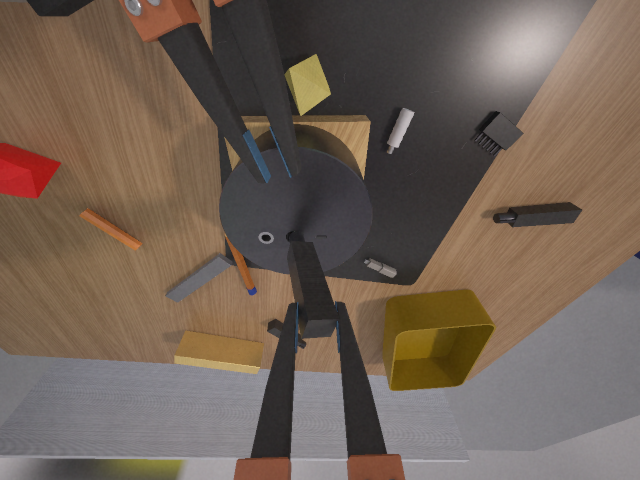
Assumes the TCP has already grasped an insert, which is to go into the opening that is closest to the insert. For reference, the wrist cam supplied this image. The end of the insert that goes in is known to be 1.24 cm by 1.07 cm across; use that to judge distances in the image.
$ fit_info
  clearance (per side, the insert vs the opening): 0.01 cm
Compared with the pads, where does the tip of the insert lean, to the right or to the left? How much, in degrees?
Left, 12°
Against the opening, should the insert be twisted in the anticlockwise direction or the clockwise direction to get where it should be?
anticlockwise
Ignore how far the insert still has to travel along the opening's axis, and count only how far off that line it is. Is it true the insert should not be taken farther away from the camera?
No
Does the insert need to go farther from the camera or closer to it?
Farther from the camera, by 2 mm.
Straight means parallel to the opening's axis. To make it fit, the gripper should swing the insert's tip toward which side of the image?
Right
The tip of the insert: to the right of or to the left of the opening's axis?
Right
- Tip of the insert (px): (296, 236)
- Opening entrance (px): (293, 237)
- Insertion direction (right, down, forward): [-0.02, -0.62, 0.78]
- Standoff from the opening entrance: 2 mm
